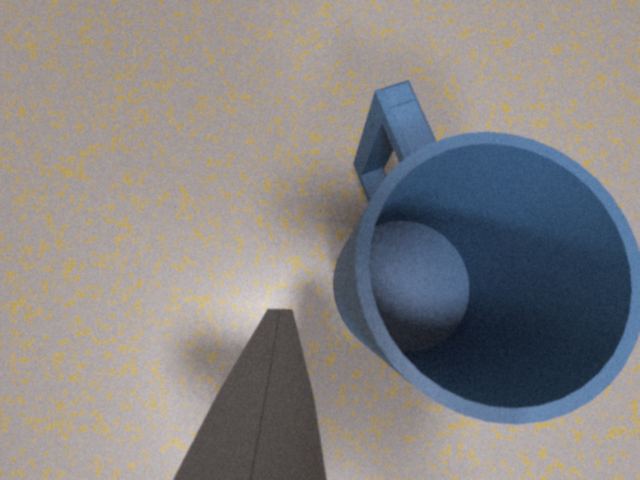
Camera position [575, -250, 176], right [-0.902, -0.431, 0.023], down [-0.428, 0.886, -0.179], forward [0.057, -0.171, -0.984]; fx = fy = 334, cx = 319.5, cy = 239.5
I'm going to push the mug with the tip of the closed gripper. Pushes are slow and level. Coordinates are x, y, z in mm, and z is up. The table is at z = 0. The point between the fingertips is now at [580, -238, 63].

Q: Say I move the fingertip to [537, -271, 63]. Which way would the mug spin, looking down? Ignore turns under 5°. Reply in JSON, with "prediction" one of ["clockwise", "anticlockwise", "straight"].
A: {"prediction": "anticlockwise"}

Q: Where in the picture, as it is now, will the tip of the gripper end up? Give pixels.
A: [438, 294]

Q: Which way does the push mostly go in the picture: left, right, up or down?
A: right

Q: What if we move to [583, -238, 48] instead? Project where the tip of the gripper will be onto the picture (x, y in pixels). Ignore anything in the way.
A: [278, 321]

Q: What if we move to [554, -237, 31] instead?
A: [342, 351]

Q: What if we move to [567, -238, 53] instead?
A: [315, 342]

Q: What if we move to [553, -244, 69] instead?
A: [367, 350]
